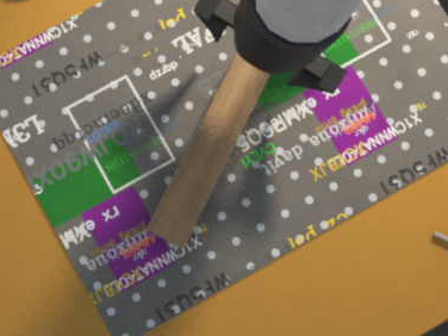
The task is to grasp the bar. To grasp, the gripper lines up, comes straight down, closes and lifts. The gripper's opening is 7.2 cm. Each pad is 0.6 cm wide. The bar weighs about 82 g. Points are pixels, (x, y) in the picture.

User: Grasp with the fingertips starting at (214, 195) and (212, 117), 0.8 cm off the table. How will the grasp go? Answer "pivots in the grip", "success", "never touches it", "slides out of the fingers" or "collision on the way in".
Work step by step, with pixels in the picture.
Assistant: Way in: a finger hits the bar at (212, 113).
Answer: collision on the way in
